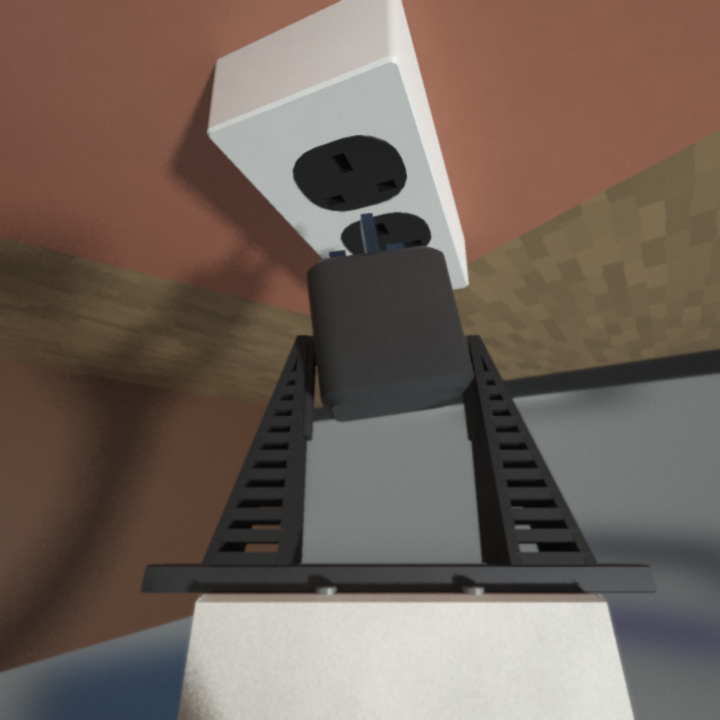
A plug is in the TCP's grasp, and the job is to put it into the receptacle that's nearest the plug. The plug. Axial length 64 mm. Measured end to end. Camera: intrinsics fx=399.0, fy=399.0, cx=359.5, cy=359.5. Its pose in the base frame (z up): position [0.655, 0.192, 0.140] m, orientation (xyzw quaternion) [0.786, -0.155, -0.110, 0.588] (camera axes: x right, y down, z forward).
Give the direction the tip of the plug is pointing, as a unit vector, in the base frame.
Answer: [-0.14, 0.01, -0.99]
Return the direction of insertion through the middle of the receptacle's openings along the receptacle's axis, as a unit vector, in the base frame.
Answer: [0.00, 0.00, -1.00]
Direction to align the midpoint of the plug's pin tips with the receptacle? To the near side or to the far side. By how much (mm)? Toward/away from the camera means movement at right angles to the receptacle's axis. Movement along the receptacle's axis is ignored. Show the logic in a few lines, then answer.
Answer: Tip at x=365, y=233, receptacle at x=350, y=178
Gap along the axis ≈ 24.6 mm
Pushed straight in, it lands at x=365, y=177
Its miss has a component of 1.4 px to the near side
Scale that way ≈ 1.91 px/mm
Offset = 1.4 / 1.91 = 0.7 mm
Answer: Far side, 0.7 mm
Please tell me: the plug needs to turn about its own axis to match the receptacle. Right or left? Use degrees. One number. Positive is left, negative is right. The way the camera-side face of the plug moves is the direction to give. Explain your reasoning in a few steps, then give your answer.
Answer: Across its tip, its midline runs from x=326, y=238 to x=404, y=229
Matched to the receptacle, that would run from x=330, y=247 to x=403, y=219
So it's rolled about 22° right
Answer: 22
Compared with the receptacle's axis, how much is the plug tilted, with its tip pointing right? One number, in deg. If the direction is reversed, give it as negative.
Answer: -8
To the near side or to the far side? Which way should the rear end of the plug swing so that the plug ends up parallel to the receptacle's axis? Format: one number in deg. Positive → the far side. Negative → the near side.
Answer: 2
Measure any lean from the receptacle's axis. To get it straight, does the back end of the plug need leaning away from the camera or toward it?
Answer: Away from the camera
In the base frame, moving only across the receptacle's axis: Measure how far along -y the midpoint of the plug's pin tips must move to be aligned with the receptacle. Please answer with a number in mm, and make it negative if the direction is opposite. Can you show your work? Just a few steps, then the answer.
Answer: Move right ≈ -5.7 mm, along [0.93, -0.37, 0.00]
Move to the far side ≈ 0.8 mm, along [-0.37, -0.93, 0.00]
y: -5.7 × -0.37 + 0.8 × -0.93 = 1.4 mm
Answer: -1.4
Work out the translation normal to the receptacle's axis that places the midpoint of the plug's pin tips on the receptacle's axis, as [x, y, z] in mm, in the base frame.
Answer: [-5.6, 1.4, 0.0]
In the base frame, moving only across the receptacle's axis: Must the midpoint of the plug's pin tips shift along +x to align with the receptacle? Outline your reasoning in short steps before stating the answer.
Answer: Move right ≈ -5.7 mm, along [0.93, -0.37, 0.00]
Move to the far side ≈ 0.8 mm, along [-0.37, -0.93, 0.00]
x: -5.7 × 0.93 + 0.8 × -0.37 = -5.6 mm
Answer: No
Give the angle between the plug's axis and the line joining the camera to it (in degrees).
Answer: 54 deg
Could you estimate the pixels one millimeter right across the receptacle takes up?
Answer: 2.6
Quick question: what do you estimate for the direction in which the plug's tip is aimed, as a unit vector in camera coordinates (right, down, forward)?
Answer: [-0.14, -0.94, 0.32]
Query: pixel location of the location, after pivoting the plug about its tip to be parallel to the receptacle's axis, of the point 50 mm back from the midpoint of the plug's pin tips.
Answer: x=367, y=368
